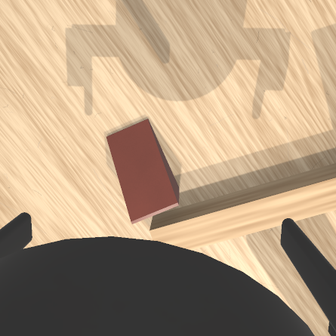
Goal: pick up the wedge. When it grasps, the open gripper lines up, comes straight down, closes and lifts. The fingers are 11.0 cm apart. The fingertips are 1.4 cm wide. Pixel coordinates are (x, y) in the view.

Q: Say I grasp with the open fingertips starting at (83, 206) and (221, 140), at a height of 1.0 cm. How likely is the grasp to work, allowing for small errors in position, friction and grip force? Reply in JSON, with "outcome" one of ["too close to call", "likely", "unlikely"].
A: {"outcome": "likely"}
